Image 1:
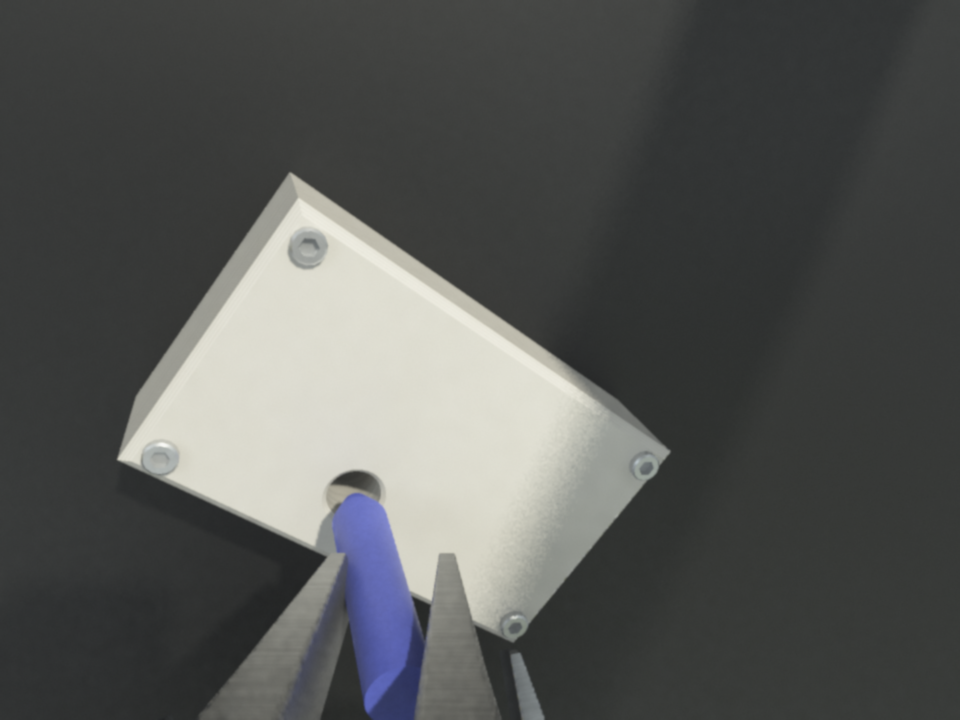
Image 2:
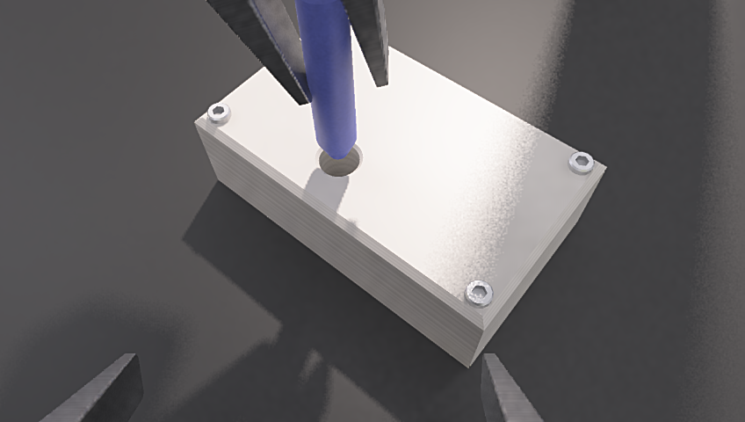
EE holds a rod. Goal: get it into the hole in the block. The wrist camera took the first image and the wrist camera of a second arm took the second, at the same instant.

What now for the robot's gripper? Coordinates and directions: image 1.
It's lined up and straight, so guide it straight in.
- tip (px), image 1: (355, 504)
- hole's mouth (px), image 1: (354, 497)
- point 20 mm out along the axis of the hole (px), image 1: (368, 556)
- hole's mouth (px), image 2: (339, 157)
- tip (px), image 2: (338, 151)
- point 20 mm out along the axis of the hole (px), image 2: (333, 106)
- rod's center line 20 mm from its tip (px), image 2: (332, 98)
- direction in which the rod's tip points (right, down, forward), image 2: [0.02, 0.53, 0.85]
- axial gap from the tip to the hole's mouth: 3 mm
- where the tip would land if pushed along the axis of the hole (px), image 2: (338, 157)
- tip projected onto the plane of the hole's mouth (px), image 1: (354, 497)
